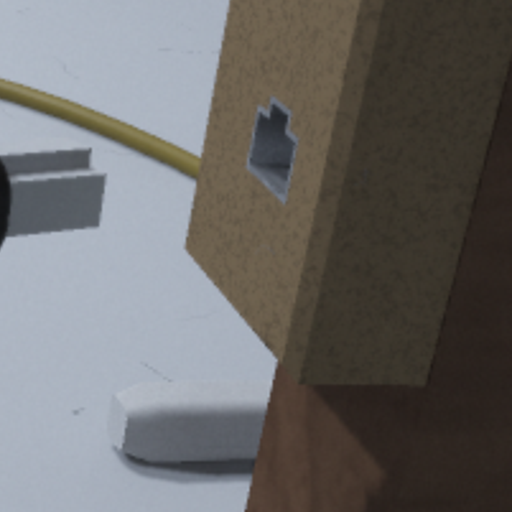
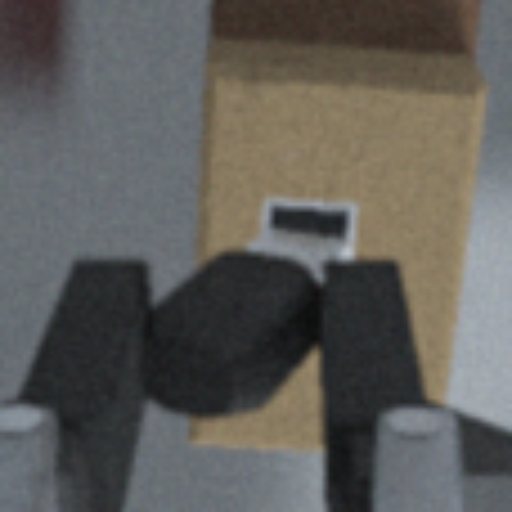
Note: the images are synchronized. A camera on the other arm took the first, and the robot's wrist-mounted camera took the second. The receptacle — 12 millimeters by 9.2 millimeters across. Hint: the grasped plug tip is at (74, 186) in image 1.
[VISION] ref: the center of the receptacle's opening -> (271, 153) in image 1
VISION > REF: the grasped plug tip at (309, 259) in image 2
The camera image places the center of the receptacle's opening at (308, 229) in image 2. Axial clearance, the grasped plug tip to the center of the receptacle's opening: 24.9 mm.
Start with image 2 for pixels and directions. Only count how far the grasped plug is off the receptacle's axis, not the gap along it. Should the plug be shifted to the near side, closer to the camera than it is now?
No

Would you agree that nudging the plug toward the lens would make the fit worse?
Yes

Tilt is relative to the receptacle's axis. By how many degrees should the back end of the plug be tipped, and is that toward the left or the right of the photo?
21°, toward the right.

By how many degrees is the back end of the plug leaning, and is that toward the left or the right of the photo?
21°, toward the left.

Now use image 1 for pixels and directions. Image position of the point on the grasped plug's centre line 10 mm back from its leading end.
(8, 192)

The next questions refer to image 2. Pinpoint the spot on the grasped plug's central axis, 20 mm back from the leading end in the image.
(247, 318)

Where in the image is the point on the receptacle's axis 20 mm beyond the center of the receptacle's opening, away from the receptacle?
(310, 280)

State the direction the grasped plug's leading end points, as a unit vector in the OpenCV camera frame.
[0.37, -0.41, 0.84]

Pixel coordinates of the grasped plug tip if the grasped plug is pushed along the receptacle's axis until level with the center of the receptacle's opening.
(307, 196)

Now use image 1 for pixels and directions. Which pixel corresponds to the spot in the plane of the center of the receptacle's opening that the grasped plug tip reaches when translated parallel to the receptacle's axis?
(265, 192)
